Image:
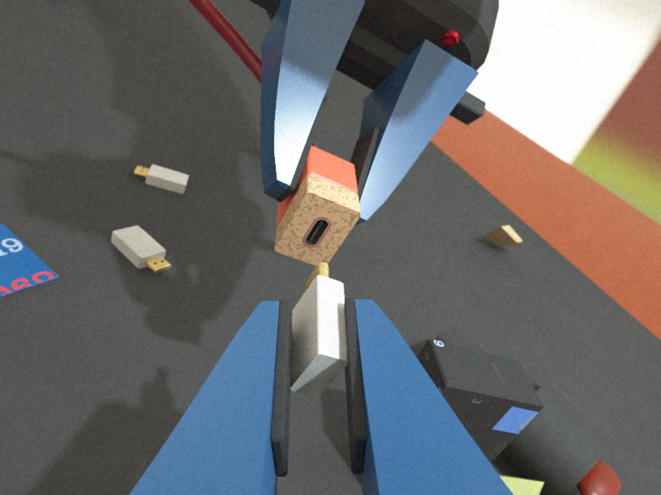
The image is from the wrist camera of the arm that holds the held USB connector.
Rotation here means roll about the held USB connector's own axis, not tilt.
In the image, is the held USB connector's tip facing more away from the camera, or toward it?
Away
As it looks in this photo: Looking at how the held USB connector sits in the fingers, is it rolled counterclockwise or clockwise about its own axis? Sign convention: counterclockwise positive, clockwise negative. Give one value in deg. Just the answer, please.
-27
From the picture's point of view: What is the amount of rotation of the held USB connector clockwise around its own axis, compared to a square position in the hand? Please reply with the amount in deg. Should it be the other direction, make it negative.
27
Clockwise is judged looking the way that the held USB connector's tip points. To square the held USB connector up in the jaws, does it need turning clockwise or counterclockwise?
Counterclockwise
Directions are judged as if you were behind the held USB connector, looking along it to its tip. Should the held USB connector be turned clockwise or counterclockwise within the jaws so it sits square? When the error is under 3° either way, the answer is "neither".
Counterclockwise
